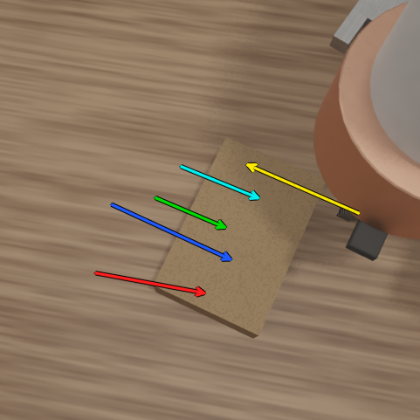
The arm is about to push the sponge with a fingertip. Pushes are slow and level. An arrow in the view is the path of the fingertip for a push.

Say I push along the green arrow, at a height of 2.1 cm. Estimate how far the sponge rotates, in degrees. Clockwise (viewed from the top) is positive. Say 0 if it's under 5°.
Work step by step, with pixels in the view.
The push goes from (155, 197) to (224, 227).
In the view, it goes mostly right.
The center of mass is at (239, 237). Projected to the push's height, it's at (240, 233).
The push's line passes through the center of mass.
Pushing right, through the center of mass, slides it with almost no turn.
Answer: 0
